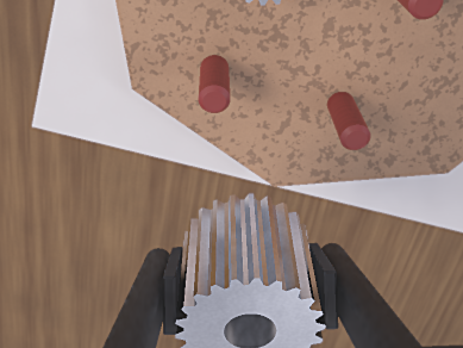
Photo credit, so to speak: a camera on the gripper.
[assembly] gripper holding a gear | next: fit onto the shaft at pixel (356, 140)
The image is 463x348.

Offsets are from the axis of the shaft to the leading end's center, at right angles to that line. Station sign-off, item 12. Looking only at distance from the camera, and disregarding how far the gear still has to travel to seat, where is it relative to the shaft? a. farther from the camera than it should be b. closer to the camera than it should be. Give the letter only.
b
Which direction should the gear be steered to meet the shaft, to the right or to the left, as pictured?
It should be steered to the right.
